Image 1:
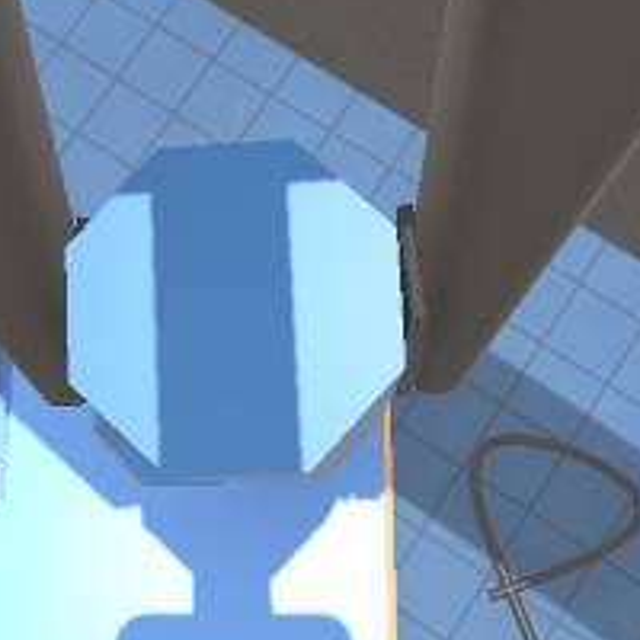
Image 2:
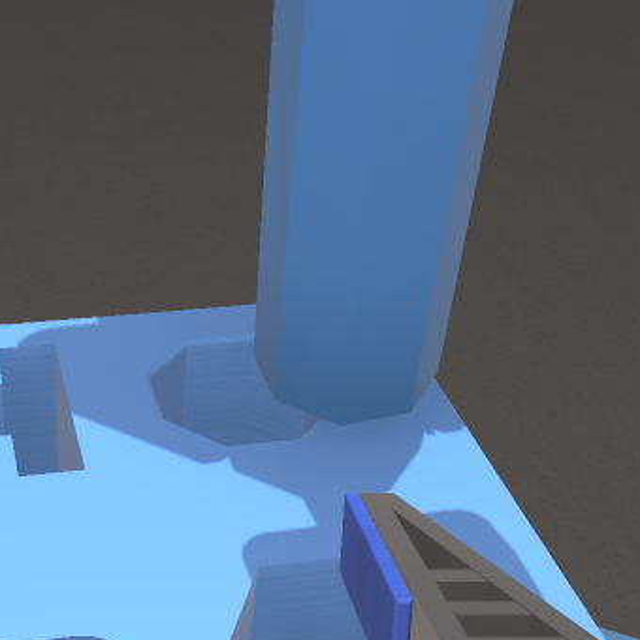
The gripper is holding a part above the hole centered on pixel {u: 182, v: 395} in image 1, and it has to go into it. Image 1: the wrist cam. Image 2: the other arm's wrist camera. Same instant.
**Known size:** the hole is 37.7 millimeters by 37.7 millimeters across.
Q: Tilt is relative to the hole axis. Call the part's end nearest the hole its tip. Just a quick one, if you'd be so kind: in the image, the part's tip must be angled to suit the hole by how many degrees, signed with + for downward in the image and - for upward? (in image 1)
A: +6°
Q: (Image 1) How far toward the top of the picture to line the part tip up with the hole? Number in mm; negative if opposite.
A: 0
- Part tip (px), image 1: (289, 393)
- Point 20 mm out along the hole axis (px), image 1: (176, 378)
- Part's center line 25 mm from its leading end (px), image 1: (283, 384)
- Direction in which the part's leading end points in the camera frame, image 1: [0.12, 0.15, 0.98]
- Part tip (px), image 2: (344, 362)
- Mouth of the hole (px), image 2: (240, 386)
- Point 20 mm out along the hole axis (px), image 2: (248, 308)
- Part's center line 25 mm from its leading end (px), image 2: (356, 270)
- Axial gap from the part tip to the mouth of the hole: 4 mm
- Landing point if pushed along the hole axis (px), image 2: (342, 377)
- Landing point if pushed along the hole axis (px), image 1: (288, 396)
